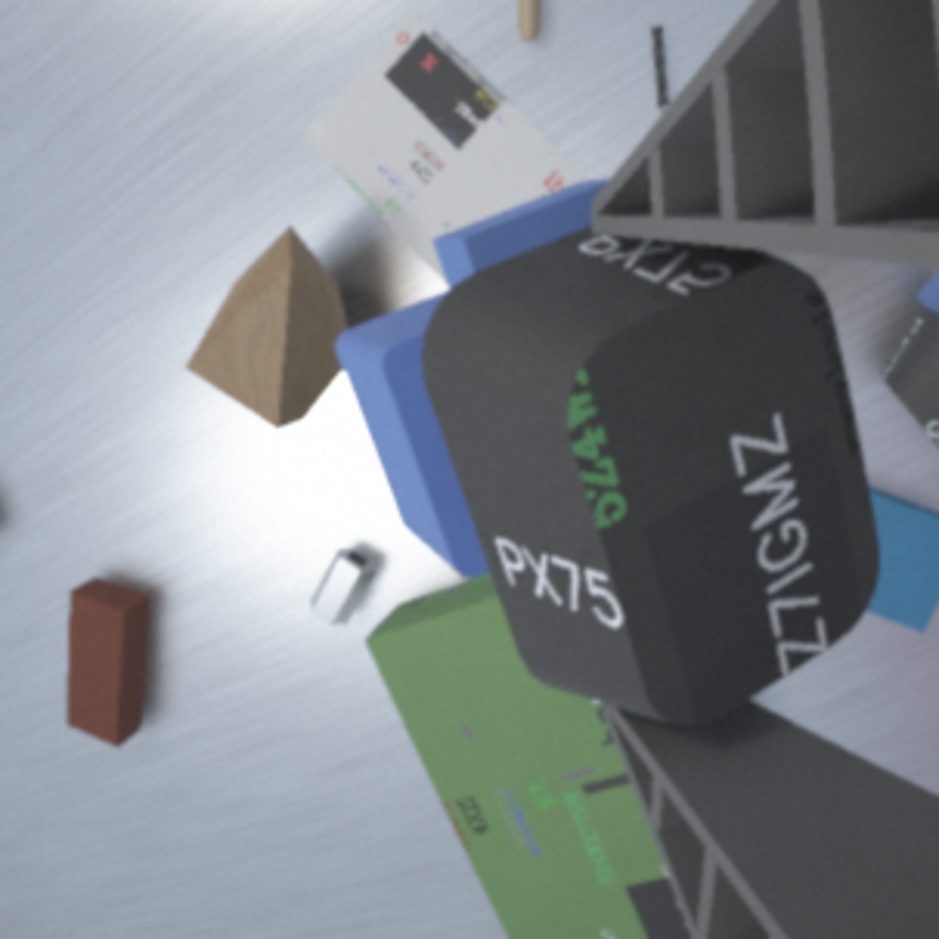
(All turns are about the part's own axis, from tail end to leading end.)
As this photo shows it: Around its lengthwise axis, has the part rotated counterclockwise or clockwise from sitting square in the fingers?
counterclockwise

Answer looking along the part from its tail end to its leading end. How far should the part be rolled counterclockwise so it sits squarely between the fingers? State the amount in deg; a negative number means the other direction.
-16

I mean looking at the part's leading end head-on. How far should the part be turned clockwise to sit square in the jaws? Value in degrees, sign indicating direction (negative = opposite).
-16
